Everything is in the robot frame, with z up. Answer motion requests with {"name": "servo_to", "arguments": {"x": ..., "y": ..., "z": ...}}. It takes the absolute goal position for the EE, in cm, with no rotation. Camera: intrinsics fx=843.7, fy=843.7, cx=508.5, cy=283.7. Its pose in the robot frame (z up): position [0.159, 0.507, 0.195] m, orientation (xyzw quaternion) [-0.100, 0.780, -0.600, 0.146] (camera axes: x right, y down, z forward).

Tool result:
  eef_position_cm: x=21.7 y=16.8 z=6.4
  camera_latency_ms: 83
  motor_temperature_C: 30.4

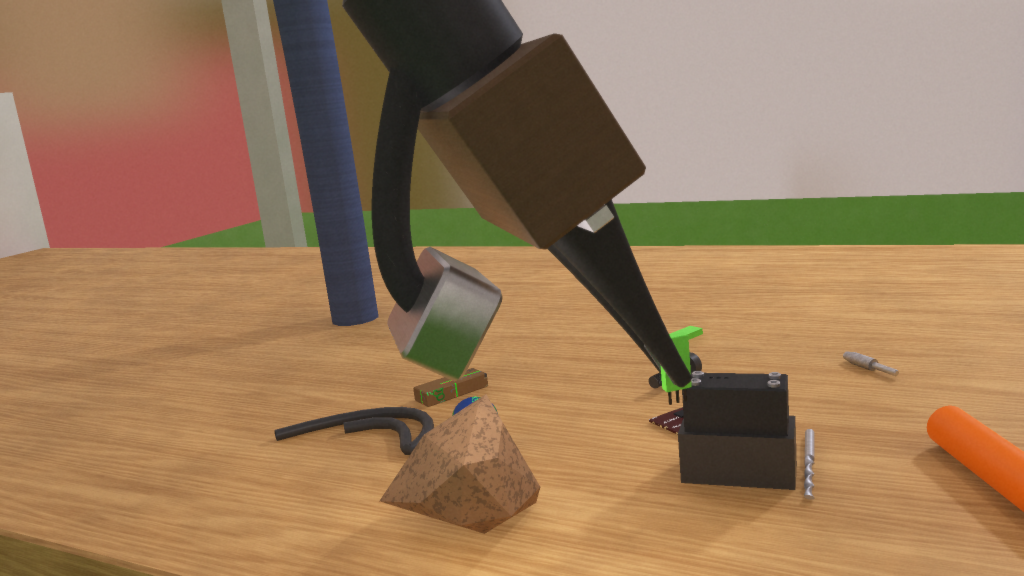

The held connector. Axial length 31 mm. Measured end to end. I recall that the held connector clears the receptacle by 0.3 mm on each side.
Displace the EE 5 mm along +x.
{"name": "servo_to", "arguments": {"x": 22.2, "y": 16.8, "z": 6.4}}
